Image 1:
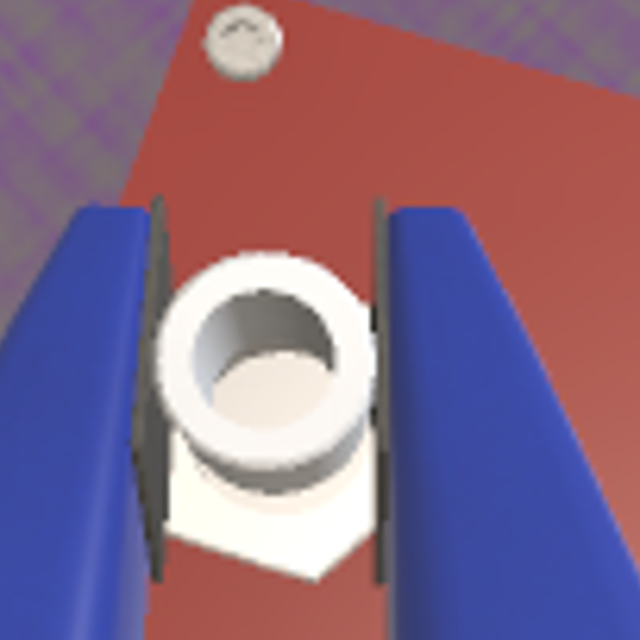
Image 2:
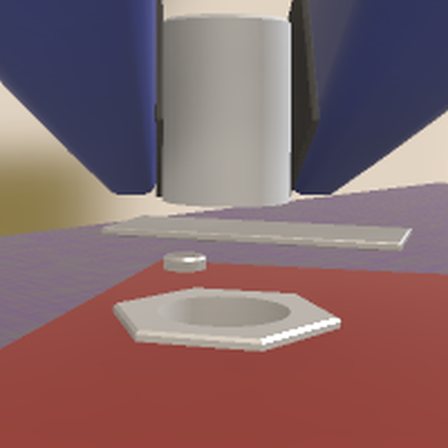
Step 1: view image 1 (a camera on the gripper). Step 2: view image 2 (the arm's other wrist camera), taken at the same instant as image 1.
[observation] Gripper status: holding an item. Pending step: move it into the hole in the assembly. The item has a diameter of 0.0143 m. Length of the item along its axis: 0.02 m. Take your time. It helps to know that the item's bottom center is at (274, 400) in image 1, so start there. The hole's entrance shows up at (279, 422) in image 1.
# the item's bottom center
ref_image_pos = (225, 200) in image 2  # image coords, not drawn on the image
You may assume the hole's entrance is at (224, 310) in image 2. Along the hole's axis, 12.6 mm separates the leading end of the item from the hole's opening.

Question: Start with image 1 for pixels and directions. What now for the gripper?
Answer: It's lined up and straight, so guide it straight in.
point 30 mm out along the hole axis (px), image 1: (263, 368)
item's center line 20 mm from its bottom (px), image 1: (263, 359)
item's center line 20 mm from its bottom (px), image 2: (226, 20)
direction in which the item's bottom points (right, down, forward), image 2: [0.00, 0.99, 0.13]
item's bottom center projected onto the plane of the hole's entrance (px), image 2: (224, 310)
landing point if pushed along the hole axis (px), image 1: (280, 420)
